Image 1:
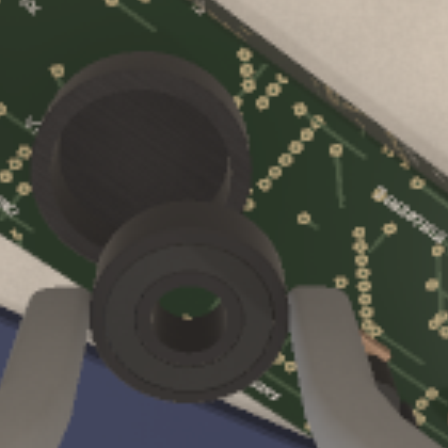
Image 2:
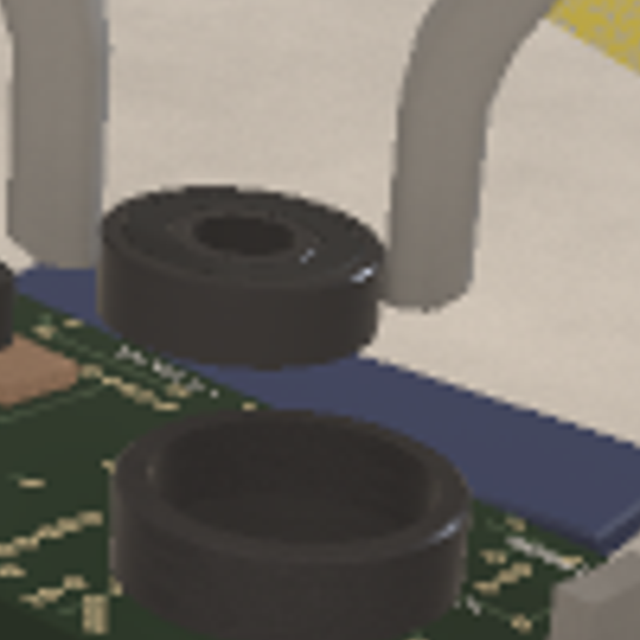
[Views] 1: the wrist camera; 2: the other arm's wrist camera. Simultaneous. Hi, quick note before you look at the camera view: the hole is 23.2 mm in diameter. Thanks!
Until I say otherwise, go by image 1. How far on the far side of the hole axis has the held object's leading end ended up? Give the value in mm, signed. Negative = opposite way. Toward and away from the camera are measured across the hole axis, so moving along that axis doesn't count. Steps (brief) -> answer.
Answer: Image 1: leading end at (189, 286), hole at (140, 175)
Image 2: leading end at (238, 313), hole at (295, 479)
Let g be the gap along the axis, d the offset away from image 1's camera, and s the offset to the right in image 1
s ≈ 7.0 mm
In image 1 it looks 12.3 mm out along the axis: 0.41 g + 0.91 d - 0.07 s = 12.3
In image 2 it looks 13.4 mm out along the axis: 0.9 g + 0.43 d + 0.06 s = 13.4
Solving: g = 9.8 mm, d = 9.6 mm
Final answer: 9.6
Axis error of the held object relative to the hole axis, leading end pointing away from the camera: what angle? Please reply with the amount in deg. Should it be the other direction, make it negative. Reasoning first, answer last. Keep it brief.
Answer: If it were straight, the held object would be seen about 31° from end-on
It's seen about 31° from end-on
Its rear end leans 31 - 31 = 0°
Final answer: 0
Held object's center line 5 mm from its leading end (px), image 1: (189, 309)
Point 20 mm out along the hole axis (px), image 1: (129, 253)
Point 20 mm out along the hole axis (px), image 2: (313, 253)
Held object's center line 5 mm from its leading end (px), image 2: (242, 257)
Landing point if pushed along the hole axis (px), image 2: (231, 419)
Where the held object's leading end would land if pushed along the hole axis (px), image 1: (190, 246)
